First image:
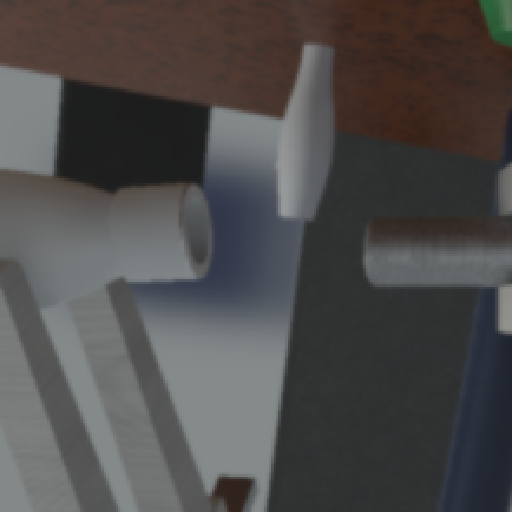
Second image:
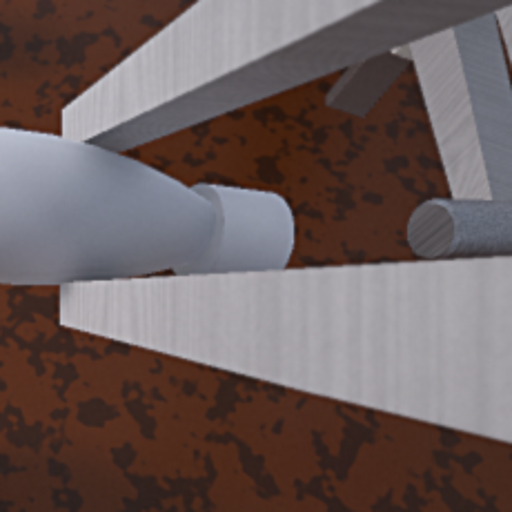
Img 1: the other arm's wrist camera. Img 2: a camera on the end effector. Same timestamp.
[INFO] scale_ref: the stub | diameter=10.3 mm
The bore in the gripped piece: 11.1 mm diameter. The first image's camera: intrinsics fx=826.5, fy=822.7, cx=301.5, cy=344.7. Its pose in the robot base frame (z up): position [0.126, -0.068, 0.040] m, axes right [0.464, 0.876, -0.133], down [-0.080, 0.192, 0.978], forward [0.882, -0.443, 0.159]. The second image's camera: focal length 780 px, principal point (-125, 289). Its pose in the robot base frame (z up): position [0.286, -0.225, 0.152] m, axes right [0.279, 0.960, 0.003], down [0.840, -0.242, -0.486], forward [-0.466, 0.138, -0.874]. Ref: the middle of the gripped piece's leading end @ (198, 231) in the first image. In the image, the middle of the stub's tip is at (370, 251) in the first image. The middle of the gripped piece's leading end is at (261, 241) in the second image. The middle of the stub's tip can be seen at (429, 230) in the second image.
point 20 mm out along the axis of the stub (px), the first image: (248, 251)
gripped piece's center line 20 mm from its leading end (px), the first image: (84, 238)
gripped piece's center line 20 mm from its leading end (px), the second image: (147, 226)
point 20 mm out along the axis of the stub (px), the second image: (322, 230)
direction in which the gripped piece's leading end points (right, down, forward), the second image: [0.98, 0.10, 0.17]
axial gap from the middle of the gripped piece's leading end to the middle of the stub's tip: 28.6 mm
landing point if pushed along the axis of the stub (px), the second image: (414, 241)
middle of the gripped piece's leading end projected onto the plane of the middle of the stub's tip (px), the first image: (370, 229)

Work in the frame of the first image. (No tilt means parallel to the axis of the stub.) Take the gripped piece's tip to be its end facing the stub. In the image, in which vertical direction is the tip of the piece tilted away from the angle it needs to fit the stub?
Up

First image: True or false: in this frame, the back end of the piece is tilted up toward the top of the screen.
False

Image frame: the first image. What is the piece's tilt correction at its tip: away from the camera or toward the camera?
The tip needs 6° toward the camera.

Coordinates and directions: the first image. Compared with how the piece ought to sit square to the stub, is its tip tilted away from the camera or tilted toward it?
Away from the camera

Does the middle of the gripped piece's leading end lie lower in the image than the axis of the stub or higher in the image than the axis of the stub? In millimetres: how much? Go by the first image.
3.4 mm higher
